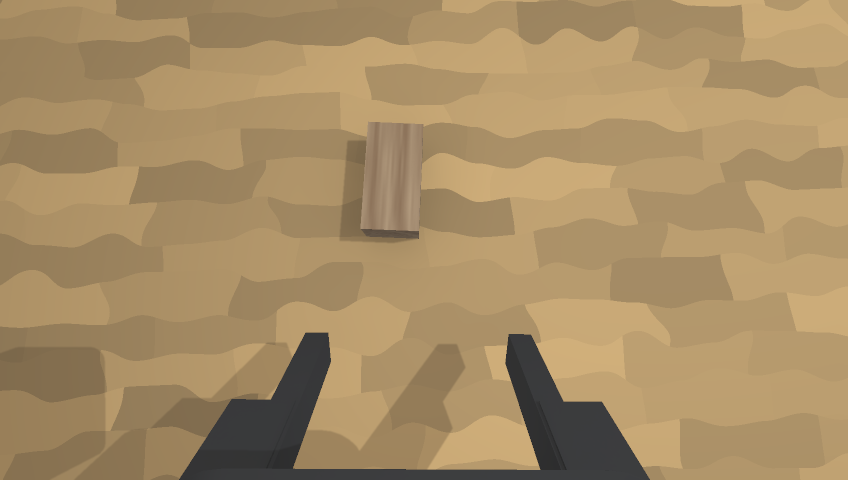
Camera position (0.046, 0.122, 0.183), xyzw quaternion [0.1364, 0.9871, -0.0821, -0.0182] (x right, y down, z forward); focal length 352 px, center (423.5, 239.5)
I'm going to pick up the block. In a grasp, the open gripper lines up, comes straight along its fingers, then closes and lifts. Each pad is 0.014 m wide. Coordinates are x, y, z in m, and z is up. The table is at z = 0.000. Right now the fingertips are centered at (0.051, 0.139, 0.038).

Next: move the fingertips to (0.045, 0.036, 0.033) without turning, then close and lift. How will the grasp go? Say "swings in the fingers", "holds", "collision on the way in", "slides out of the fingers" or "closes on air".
closes on air

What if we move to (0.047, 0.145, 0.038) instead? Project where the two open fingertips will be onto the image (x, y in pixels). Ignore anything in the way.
(343, 358) and (520, 360)

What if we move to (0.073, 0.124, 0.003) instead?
(297, 318) and (437, 319)
